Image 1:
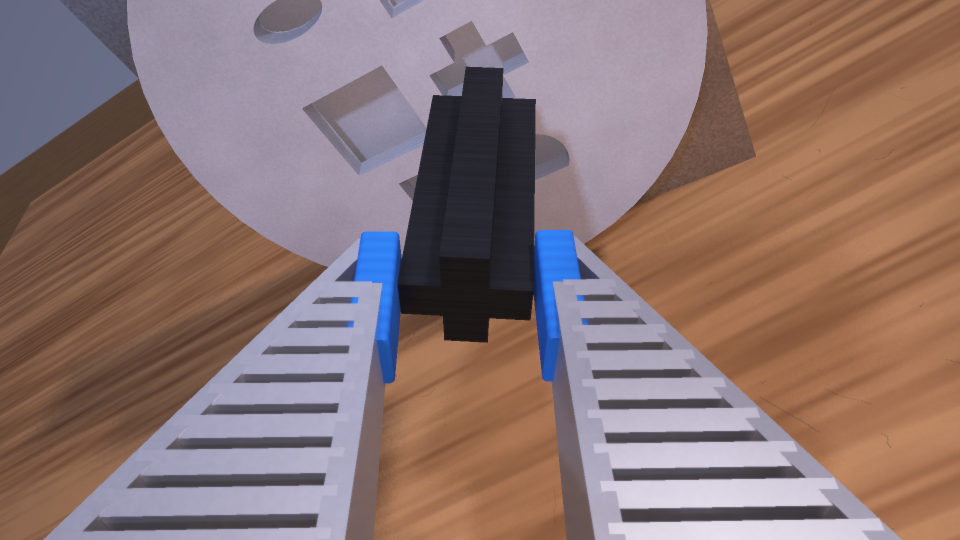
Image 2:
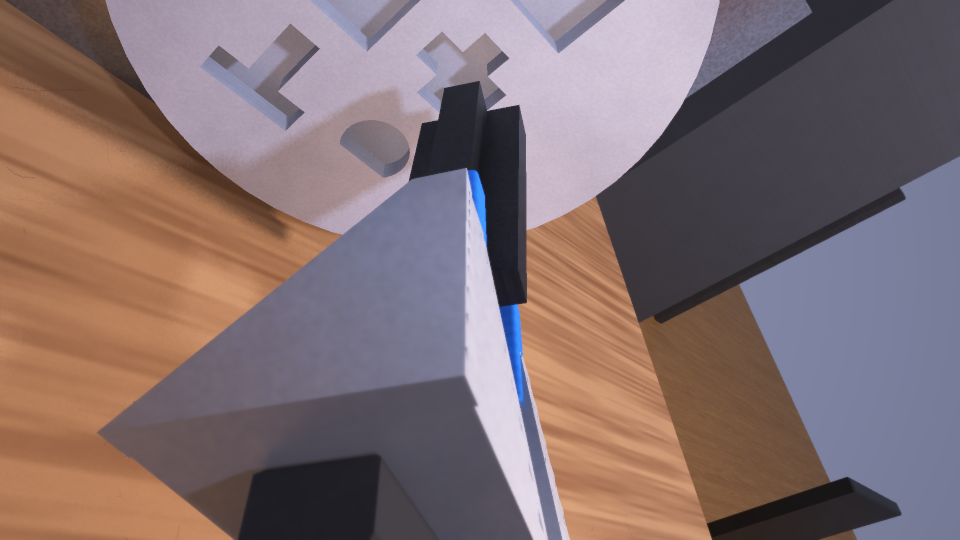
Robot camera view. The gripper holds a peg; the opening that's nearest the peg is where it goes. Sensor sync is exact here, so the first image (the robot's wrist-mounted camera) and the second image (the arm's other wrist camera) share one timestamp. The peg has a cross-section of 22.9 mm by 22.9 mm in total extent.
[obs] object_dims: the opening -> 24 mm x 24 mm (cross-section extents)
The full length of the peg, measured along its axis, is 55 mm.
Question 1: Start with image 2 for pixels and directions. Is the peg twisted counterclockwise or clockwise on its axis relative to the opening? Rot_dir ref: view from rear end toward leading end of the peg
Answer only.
clockwise
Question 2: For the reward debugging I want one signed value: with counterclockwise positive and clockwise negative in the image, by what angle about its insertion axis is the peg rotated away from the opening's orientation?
-29°
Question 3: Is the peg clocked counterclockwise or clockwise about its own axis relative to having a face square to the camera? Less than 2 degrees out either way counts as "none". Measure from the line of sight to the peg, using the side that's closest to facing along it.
counterclockwise
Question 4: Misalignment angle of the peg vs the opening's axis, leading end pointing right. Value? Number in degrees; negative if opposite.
4
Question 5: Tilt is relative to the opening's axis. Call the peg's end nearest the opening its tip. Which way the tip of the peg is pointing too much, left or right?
It points too much to the right.
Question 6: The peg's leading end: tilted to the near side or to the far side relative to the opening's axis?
far side
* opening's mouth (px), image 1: (478, 69)
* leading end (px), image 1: (484, 112)
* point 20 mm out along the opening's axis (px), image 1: (480, 112)
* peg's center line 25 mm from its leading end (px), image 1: (476, 185)
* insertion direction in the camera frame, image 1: [-0.02, -0.71, 0.70]
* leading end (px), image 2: (474, 129)
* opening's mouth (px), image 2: (462, 75)
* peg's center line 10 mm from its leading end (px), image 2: (471, 152)
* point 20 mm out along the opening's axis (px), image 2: (462, 118)
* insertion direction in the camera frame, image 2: [-0.02, -0.71, 0.70]
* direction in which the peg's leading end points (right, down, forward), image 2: [0.05, -0.67, 0.74]
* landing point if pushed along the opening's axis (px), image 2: (472, 75)
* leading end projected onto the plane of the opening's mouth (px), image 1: (481, 59)
